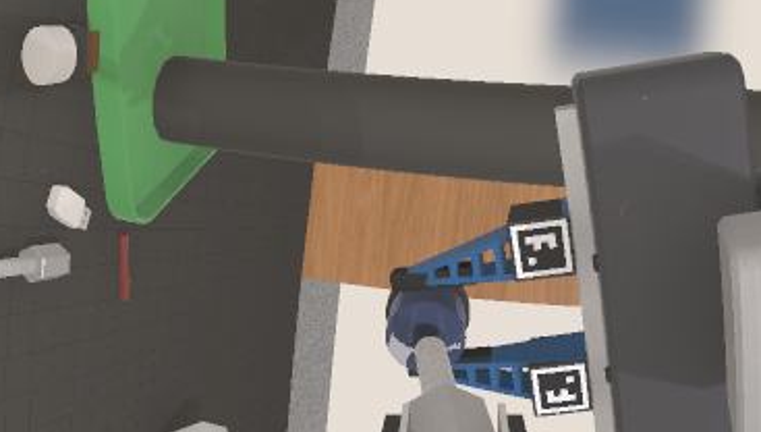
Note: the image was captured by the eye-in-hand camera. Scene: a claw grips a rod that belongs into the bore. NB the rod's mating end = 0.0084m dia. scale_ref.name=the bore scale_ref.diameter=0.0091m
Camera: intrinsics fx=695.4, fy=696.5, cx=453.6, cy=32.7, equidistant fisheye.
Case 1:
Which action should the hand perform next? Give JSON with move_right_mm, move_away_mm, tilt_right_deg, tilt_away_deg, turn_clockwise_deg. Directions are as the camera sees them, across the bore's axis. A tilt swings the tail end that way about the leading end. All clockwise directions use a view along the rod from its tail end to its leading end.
{"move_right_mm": -1.5, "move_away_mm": -0.3, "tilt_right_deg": -7, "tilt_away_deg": 1, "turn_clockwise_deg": 0}
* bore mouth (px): (425, 338)
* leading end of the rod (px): (430, 350)
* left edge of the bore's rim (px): (409, 336)
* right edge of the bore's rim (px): (441, 339)
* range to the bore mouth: 20.0 cm
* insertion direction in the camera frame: [0.00, 0.00, 1.00]
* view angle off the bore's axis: 25°
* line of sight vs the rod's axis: 26°
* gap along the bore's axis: 7 mm
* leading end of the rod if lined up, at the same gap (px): (424, 348)
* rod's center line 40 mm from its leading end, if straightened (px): (424, 426)
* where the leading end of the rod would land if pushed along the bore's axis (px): (430, 339)
